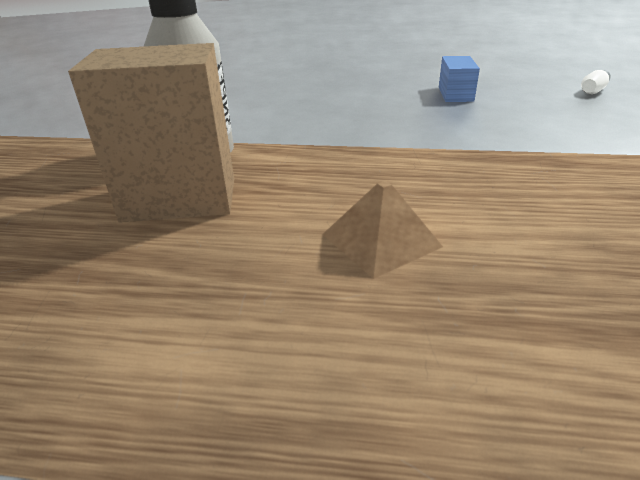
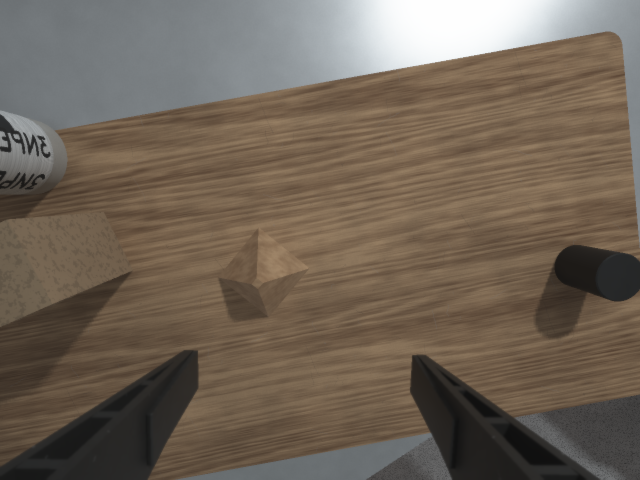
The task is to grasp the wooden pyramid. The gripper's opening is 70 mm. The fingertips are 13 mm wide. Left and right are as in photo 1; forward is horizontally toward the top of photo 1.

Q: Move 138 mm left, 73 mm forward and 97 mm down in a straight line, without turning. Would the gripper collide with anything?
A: Yes.
